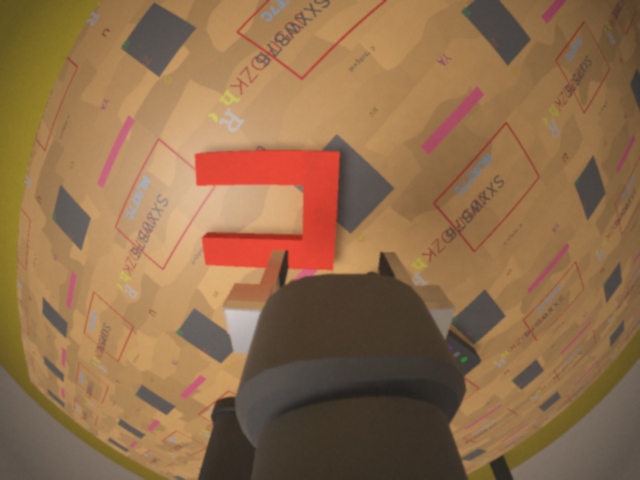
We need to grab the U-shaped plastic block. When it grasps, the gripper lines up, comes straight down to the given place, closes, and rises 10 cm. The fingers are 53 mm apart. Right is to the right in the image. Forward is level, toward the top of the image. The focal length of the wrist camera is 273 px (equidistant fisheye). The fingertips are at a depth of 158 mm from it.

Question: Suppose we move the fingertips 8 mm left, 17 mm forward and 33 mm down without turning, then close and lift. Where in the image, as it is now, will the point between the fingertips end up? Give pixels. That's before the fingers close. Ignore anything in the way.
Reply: (319, 216)

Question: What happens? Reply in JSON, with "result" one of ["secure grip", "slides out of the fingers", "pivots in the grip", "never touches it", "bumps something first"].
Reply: {"result": "never touches it"}

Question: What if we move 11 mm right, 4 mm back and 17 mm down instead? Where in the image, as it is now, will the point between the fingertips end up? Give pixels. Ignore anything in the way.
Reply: (349, 253)

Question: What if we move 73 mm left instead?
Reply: (213, 258)

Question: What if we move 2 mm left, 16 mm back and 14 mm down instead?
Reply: (328, 272)

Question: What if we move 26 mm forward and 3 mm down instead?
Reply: (334, 214)

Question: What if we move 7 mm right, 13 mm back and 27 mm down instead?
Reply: (341, 259)

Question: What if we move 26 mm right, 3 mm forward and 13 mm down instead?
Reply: (373, 245)

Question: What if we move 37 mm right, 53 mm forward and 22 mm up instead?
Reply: (418, 174)
